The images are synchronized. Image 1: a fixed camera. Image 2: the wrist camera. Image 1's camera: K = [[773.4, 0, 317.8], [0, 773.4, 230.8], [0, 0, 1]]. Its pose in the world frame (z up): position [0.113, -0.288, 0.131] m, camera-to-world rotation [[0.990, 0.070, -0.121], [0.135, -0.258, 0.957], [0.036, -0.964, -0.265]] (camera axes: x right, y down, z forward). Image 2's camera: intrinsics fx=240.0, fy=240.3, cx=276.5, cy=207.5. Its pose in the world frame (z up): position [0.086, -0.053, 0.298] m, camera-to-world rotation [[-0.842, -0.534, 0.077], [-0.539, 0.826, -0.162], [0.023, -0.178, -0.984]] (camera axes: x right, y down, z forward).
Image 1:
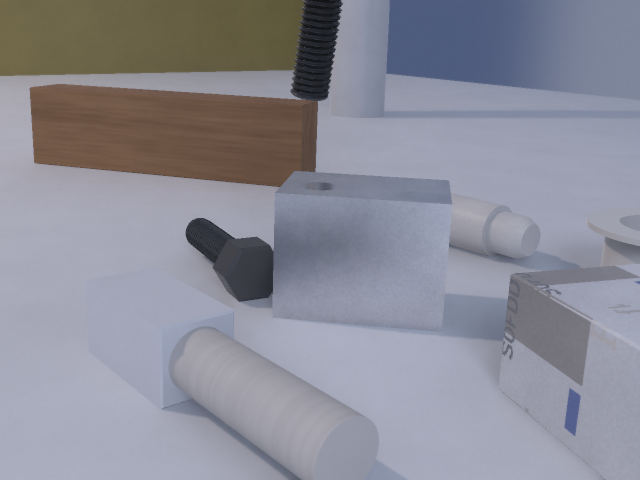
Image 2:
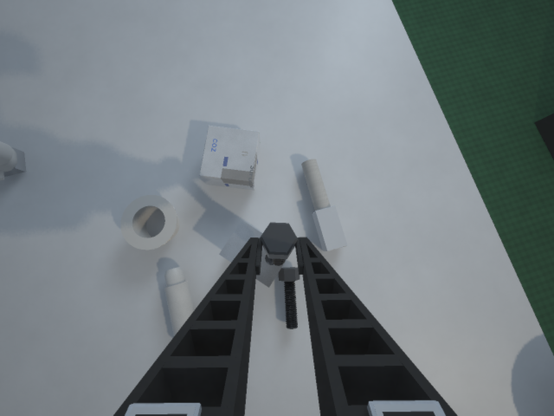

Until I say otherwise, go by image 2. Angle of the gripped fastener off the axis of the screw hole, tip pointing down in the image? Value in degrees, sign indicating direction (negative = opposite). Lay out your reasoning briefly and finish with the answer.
Tip at (278, 258)
50 mm back along its center line: (278, 240)
If it were straight, that would be at (280, 261)
The difference has a component of 20.2 px up in the image
At about 1.76 px/mm, that's 20.2 / 1.76 = 11.5 mm
Its tail end leans asin(11.5 / 50) = 13° that way, so its tip points down in the image
=> 13
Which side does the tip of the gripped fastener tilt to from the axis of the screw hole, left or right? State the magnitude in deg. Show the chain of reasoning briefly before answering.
Tip at (278, 258)
50 mm back along its center line: (278, 240)
If it were straight, that would be at (280, 261)
The difference has a component of 1.5 px left
At about 1.73 px/mm, that's 1.5 / 1.73 = 0.9 mm
Its tail end leans asin(0.9 / 50) = 1° that way, so its tip points right
=> Right, 1°
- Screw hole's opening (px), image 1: (319, 186)
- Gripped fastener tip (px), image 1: (309, 95)
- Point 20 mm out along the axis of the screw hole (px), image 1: (321, 123)
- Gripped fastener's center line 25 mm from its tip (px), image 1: (321, 12)
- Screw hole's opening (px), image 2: (271, 258)
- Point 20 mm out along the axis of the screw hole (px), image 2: (271, 258)
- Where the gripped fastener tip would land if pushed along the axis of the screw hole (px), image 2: (277, 257)
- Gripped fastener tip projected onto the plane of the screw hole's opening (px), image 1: (306, 187)
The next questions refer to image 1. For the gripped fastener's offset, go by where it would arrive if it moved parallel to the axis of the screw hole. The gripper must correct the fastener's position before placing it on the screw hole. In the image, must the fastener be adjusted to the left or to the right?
To the right
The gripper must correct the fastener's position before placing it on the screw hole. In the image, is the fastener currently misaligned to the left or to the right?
To the left
